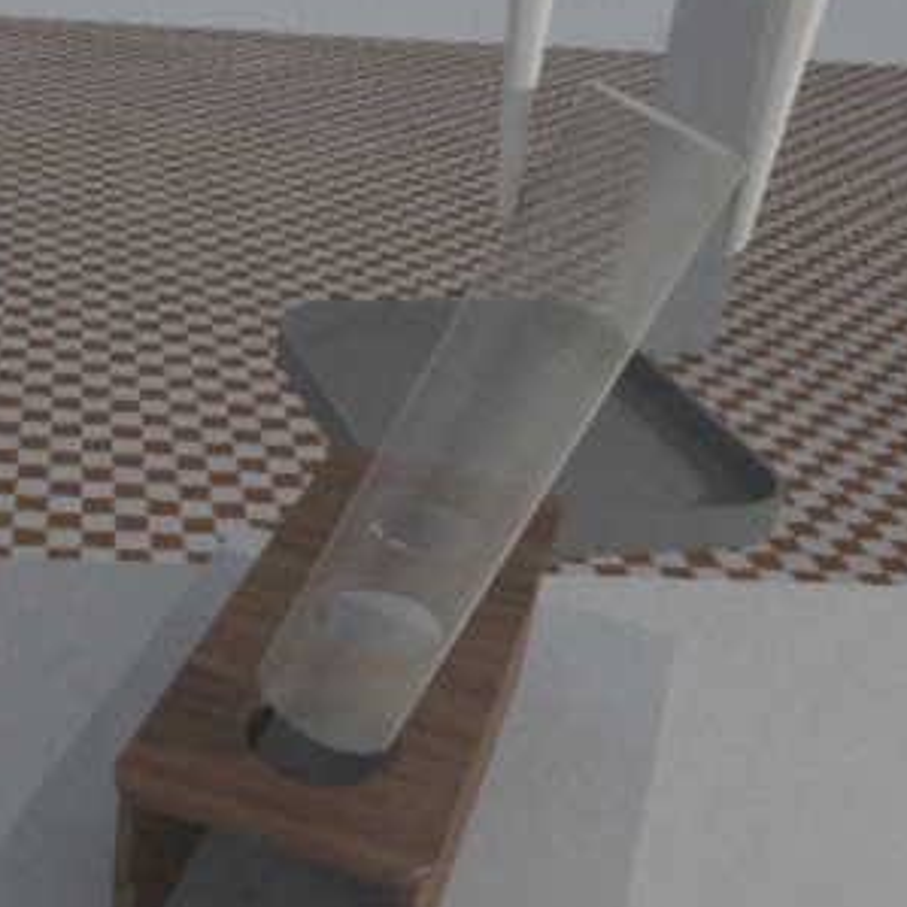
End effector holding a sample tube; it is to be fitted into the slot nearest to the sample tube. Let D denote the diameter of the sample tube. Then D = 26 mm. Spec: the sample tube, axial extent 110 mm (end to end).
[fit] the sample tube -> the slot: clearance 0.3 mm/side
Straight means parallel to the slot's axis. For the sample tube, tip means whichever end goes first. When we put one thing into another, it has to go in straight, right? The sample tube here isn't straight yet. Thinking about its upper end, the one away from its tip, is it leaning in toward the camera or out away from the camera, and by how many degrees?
Out away from the camera, 8 degrees.
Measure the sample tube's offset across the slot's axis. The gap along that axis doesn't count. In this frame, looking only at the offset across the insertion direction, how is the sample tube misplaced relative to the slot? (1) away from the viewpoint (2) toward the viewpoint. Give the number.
2
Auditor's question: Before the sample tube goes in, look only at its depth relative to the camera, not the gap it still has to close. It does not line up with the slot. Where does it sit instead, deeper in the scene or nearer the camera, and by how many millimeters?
Nearer the camera, 7 mm
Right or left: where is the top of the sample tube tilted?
right
